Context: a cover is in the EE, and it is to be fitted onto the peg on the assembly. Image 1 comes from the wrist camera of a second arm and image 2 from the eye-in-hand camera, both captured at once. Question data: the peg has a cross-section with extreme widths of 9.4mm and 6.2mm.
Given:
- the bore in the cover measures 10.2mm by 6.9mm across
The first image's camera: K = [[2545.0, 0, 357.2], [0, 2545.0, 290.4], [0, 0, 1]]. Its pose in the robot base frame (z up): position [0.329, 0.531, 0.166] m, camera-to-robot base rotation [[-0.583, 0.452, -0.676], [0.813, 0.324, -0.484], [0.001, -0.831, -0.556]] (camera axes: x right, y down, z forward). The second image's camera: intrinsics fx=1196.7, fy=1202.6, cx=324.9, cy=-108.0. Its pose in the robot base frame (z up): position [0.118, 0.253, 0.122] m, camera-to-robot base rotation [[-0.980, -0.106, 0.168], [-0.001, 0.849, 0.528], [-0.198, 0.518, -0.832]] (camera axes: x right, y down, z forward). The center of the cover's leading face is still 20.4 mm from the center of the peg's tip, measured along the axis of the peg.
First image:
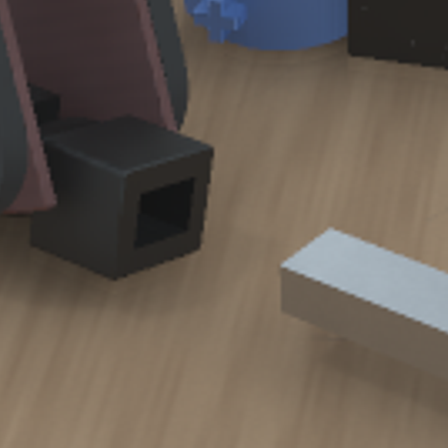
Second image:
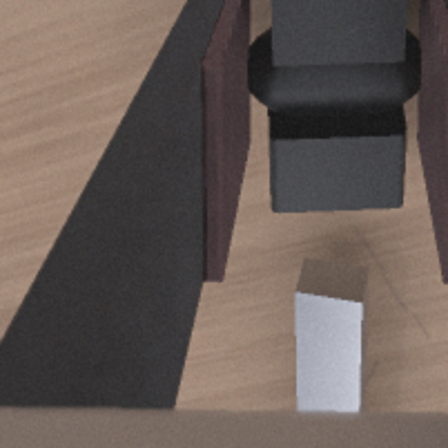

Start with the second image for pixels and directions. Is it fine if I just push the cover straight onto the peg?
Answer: Not yet. Roll the cover 15 degrees clockwise, as seen from its back end. Then slide it straight on.

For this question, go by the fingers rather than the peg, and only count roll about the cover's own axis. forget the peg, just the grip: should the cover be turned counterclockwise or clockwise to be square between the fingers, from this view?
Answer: clockwise

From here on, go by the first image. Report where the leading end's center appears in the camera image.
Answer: (164,212)

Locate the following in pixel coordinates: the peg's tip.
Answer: (305,269)

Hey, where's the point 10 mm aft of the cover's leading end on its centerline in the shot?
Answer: (98,186)

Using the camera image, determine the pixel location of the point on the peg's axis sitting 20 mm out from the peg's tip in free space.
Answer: (166,214)

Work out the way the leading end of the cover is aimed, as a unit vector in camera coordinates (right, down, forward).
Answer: [0.81, 0.32, -0.48]

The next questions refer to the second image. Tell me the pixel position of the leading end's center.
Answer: (334,173)

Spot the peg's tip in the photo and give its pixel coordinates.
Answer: (332,279)

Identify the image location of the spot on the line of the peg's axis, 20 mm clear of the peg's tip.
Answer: (333,175)

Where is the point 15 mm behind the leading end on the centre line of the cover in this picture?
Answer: (335,85)

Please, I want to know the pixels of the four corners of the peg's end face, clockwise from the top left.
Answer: (304,257), (369,268), (362,303), (295,291)

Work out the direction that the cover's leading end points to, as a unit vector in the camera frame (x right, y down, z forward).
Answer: [0.00, 0.85, 0.53]

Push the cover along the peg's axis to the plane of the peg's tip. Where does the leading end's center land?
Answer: (333,279)

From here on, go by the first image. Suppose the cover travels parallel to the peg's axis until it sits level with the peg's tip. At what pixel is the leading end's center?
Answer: (306,269)
